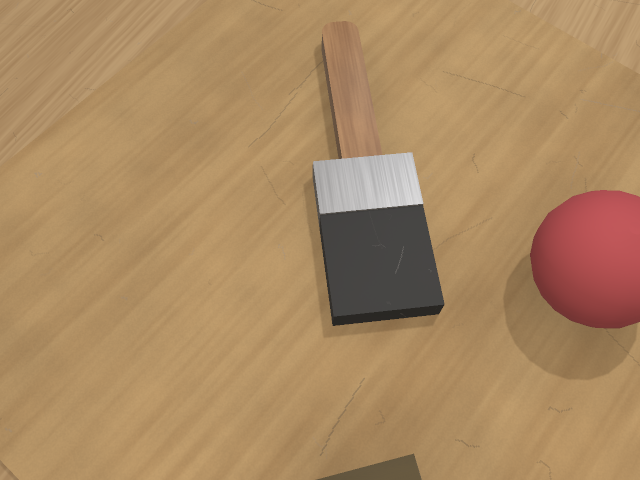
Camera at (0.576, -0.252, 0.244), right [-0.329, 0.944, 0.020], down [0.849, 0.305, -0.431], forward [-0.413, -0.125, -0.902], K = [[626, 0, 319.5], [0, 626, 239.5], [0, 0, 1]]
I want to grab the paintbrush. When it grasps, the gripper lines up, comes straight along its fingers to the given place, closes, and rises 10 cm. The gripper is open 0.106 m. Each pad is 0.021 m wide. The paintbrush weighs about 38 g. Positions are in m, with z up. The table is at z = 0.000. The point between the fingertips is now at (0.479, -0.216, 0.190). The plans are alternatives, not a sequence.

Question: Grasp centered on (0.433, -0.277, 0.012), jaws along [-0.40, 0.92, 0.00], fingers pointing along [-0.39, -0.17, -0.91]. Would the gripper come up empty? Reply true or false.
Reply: false

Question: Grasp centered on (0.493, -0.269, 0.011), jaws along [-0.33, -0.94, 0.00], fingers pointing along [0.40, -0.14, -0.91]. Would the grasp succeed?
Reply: No.

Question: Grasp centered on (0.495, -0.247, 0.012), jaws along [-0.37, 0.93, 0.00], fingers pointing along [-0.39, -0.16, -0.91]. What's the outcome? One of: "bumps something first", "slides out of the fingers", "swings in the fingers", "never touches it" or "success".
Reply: never touches it

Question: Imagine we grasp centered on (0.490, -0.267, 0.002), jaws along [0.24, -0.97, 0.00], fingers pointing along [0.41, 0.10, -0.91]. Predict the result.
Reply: A finger hits the table on the way in.

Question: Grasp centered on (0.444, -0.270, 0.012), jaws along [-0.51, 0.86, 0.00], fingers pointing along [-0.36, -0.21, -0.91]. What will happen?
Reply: It's held firmly, and lifts cleanly.

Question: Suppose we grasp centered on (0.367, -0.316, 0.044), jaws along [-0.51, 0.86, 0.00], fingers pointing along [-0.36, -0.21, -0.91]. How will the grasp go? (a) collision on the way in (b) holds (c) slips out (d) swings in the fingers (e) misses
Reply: e
